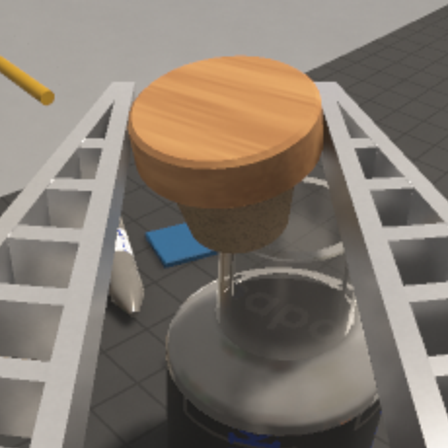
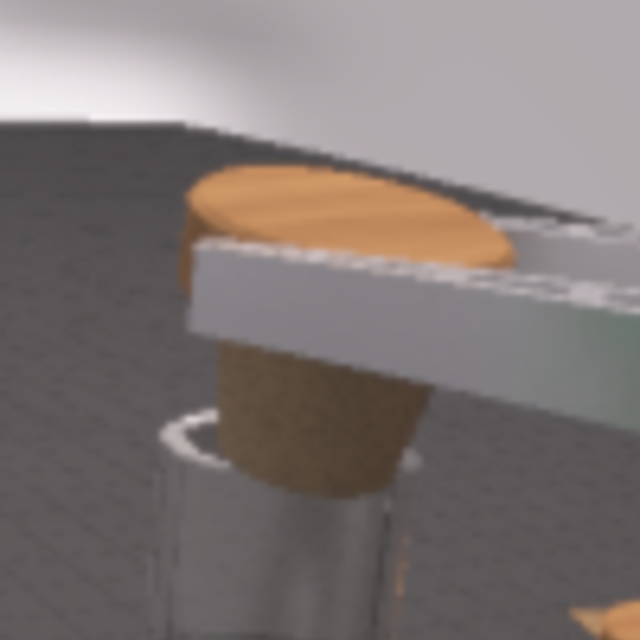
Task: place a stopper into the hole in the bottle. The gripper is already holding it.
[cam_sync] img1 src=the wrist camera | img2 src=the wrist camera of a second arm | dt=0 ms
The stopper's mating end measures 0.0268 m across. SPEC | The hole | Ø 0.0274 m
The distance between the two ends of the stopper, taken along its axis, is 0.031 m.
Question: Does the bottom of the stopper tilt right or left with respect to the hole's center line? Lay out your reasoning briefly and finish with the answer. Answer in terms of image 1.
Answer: Bottom at [238, 218]
30 mm back along its center line: [223, 105]
If it were straight, that would be at [243, 95]
The difference has a component of 19.1 px left
At about 5.16 px/mm, that's 19.1 / 5.16 = 3.7 mm
Its top leans asin(3.7 / 30) = 7° that way, so its bottom points right
=> Right
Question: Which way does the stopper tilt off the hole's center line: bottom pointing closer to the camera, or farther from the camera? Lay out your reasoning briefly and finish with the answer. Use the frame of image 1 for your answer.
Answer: If it were straight, the stopper would be seen about 53° from end-on
It's seen about 47° from end-on
Its top leans 53 - 47 = 6° closer to the camera, so its bottom points farther from the camera
=> Farther
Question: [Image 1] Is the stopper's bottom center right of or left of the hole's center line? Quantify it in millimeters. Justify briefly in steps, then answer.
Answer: Bottom at [238, 218], hole at [294, 214]
Gap along the axis ≈ 2.0 mm
Pushed straight in, it lands at [238, 225]
Its miss has a component of 55.2 px left
Scale that way ≈ 4.6 px/mm
Offset = 55.2 / 4.6 = 12.0 mm
=> Left, 12.0 mm
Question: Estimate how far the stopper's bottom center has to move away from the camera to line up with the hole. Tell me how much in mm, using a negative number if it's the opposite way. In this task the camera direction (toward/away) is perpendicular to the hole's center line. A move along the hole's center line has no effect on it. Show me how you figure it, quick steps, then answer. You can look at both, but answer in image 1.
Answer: Image 1: bottom at [238, 218], hole at [294, 214]
Image 2: bottom at [307, 456], hole at [290, 443]
Let g be the gap along the axis, d the offset away from image 1's camera, and s the offset to the right in image 1
s ≈ -12.0 mm
In image 1 it looks -1.8 mm out along the axis: 0.81 g + 0.59 d + 0.03 s = -1.8
In image 2 it looks 2.2 mm across the axis (right is positive): -0.97 d + 0.25 s = 2.2
Solving: g = 2.1 mm, d = -5.4 mm
=> 5.4
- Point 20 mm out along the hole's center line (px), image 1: [300, 137]
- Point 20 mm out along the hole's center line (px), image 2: [304, 288]
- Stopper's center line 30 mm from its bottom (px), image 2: [354, 218]
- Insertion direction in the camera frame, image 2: [-0.06, 0.94, 0.34]
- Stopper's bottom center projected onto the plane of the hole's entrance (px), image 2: [305, 472]
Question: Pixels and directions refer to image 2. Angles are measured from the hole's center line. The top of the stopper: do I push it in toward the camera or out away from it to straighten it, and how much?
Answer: Out away from the camera, 9 degrees
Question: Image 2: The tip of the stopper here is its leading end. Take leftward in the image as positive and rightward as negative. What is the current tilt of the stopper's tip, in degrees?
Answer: 5°
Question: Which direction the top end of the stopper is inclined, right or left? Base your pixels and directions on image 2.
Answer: It is inclined to the right.
